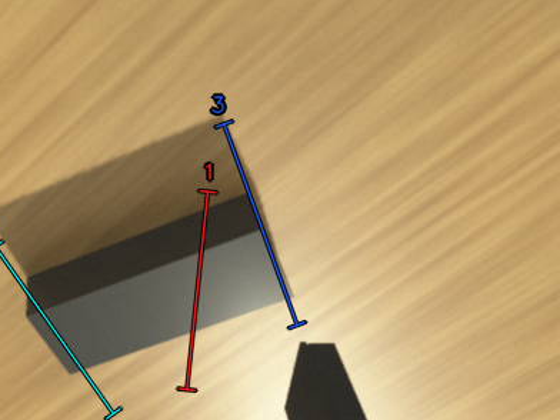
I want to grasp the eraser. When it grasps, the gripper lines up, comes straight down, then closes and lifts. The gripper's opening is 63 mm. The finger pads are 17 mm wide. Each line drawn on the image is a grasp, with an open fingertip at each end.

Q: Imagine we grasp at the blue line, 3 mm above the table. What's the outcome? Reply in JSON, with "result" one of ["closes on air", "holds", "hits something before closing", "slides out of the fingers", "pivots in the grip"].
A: {"result": "holds"}
